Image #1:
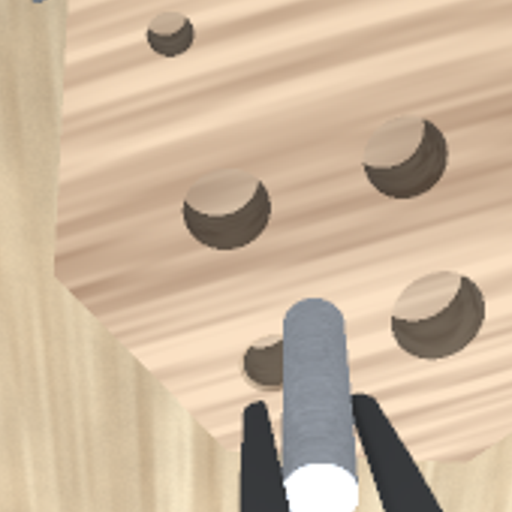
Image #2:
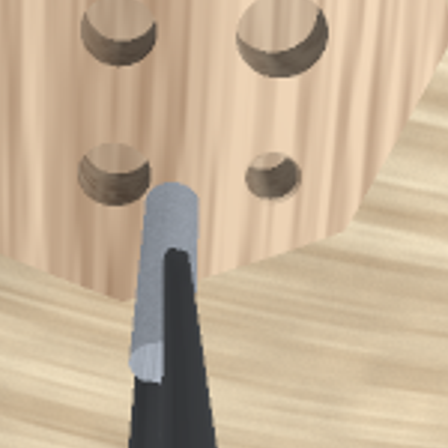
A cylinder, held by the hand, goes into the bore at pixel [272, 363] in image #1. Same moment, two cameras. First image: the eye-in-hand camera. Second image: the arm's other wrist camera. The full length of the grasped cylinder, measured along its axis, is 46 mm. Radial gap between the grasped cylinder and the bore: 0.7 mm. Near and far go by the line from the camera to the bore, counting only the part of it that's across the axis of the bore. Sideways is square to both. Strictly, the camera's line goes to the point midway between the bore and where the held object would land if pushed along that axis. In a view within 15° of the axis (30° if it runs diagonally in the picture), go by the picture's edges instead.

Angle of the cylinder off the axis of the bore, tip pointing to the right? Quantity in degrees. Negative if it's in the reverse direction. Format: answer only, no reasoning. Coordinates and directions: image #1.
+8
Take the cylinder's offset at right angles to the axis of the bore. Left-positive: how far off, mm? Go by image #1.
-9.3 mm
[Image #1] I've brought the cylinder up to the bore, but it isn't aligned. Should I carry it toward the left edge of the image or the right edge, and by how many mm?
The left edge, 9.3 mm
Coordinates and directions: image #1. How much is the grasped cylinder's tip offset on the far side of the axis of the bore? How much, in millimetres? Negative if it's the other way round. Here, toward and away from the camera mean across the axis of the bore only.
-22.7
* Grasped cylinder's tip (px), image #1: [313, 325]
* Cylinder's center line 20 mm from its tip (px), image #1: [316, 389]
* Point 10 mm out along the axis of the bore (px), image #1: [279, 390]
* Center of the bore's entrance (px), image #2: [271, 178]
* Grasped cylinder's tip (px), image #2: [172, 202]
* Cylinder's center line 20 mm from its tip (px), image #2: [168, 265]
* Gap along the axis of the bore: 28.5 mm
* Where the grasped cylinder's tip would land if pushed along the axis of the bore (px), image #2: [171, 142]
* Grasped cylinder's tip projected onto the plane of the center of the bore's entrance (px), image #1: [287, 253]
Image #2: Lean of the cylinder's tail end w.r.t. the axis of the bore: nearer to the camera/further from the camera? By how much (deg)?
8° further
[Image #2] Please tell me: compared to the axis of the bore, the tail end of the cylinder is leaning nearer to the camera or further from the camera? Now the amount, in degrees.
8° further
